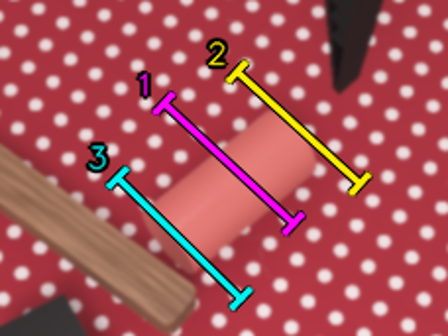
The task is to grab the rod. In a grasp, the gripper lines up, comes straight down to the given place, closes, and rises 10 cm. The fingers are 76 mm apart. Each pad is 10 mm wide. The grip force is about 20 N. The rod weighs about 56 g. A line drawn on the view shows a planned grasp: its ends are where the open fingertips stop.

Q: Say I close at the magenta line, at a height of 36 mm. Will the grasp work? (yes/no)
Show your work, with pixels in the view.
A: Open fingertips: (164, 103) and (293, 223)
Way in: clear.
Between the pads: nothing. They close 3 mm short of it.
Answer: no
